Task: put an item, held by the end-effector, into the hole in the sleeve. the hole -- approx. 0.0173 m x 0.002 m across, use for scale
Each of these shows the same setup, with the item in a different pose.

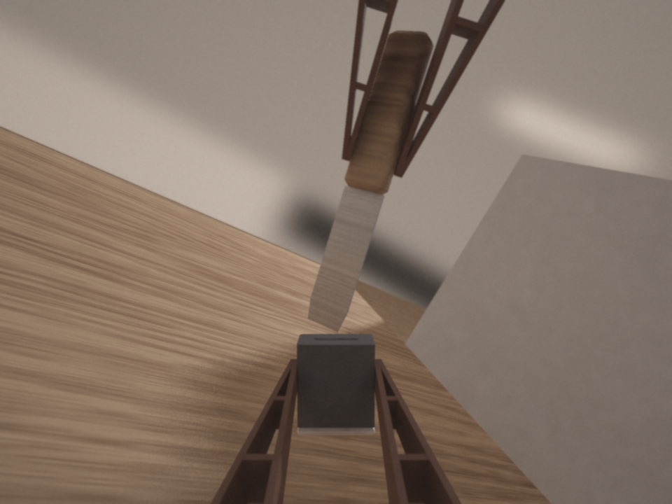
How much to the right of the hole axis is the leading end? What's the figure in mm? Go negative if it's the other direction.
-5.3

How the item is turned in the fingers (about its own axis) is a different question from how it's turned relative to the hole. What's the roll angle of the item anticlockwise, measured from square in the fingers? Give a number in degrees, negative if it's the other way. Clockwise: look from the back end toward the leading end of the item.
-27.4

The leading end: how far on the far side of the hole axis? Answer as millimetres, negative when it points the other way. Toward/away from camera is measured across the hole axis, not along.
-8.3

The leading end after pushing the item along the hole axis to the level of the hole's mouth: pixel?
(322, 345)

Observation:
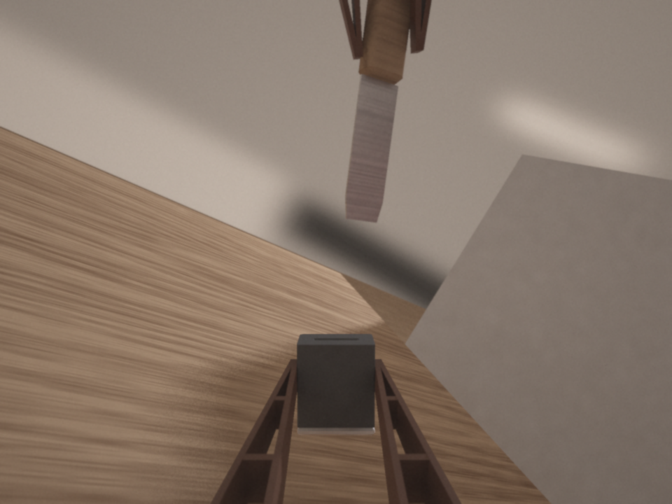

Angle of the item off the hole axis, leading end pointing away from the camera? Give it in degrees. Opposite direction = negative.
0.1

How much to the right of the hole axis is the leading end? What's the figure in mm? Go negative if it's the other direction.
10.0

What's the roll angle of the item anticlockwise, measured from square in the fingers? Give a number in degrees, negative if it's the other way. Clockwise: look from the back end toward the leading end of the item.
25.8

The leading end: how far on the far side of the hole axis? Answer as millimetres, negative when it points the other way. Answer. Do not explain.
-3.0

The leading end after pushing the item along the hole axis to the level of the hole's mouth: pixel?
(361, 341)

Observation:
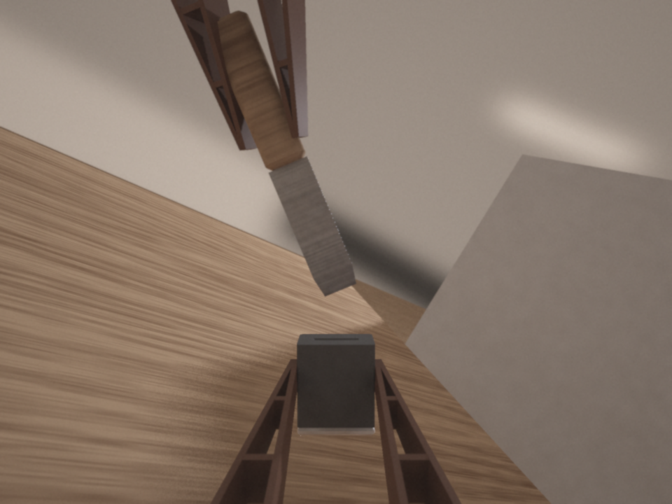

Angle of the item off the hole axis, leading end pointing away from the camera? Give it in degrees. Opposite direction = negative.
0.5

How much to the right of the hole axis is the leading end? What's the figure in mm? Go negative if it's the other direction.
1.9

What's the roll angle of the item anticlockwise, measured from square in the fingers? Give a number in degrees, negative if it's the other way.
20.5

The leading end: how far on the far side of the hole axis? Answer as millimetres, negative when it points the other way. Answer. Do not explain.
-1.3

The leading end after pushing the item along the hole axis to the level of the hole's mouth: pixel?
(340, 340)
